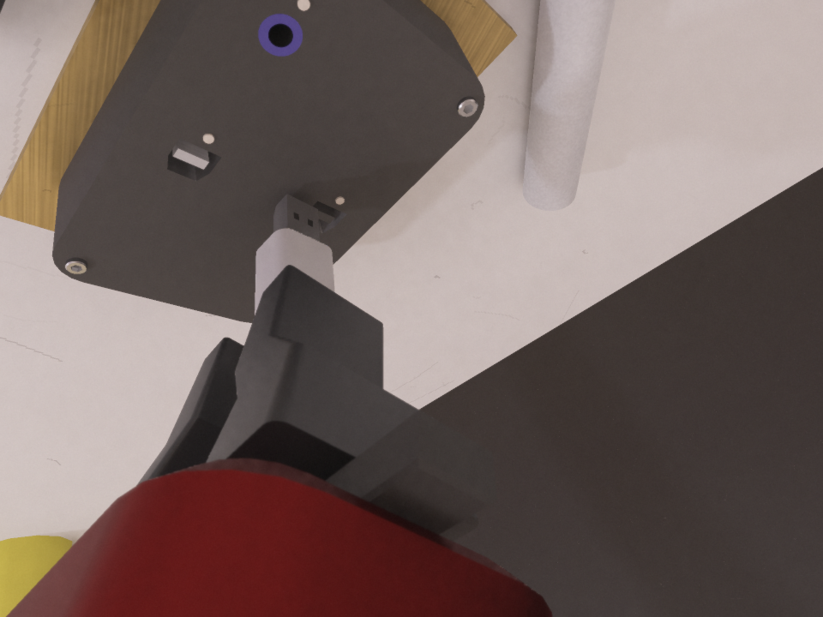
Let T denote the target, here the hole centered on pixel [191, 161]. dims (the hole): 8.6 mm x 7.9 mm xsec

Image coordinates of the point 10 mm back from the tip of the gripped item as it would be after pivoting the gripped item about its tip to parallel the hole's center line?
[300, 243]
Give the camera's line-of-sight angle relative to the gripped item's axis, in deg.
45
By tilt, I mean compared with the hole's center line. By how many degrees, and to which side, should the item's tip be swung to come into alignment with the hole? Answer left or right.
8 degrees, left
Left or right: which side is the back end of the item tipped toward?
Left
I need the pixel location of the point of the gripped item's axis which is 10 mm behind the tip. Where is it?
[294, 244]
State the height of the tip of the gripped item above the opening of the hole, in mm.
2
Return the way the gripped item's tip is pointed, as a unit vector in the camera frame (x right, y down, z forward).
[-0.14, -0.82, 0.56]
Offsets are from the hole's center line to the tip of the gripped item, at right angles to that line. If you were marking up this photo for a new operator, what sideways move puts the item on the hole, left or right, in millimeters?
Left, 19 mm
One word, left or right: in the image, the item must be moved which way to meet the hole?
left
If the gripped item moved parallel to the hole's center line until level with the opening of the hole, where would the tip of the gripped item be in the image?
[291, 202]
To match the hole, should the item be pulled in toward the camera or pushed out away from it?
Pulled in
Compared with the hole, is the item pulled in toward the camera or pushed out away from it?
Pushed out
